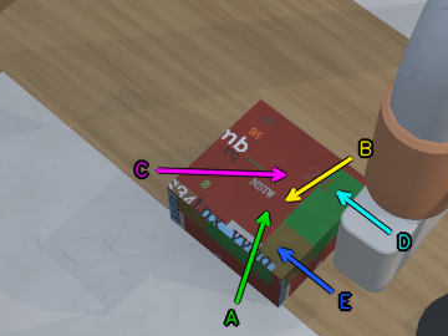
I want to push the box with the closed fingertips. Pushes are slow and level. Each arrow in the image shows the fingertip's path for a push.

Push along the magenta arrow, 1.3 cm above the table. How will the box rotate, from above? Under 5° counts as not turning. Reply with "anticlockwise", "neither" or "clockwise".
clockwise

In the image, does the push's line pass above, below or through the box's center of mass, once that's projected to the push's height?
Above it

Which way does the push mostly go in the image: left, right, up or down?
right

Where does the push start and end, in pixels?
From (158, 170) to (283, 174)
